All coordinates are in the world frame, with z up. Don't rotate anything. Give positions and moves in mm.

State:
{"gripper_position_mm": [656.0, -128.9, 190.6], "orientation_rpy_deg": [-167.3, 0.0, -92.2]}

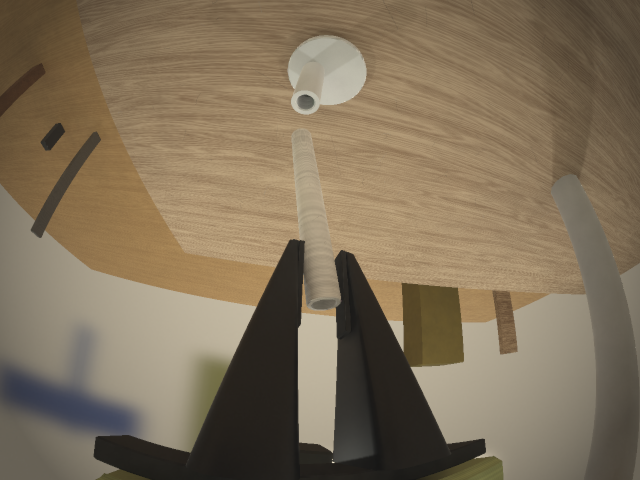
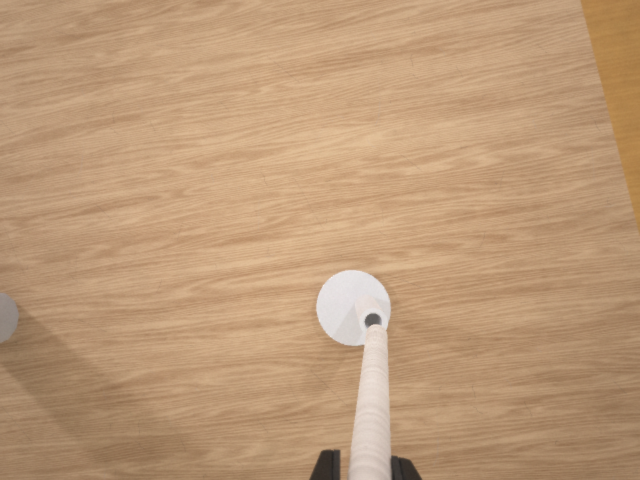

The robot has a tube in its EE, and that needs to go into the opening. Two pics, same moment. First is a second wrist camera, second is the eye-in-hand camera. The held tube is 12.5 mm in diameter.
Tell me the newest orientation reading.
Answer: [-167.3, 0.0, -92.2]
